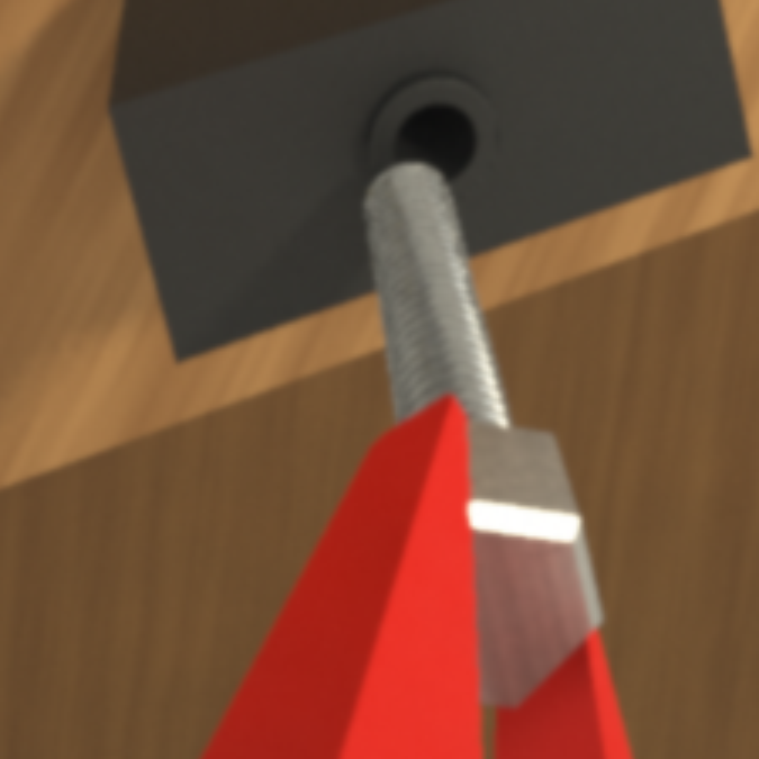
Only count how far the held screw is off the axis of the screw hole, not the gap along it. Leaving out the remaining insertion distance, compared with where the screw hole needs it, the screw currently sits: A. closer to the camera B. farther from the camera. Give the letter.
B

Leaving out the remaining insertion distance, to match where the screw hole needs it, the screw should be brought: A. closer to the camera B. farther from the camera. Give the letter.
A

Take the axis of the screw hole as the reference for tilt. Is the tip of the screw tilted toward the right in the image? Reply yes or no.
yes

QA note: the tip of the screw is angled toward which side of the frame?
Right

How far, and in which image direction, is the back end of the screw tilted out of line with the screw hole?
3° to the left

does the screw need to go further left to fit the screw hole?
no

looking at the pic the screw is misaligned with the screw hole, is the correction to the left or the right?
to the right
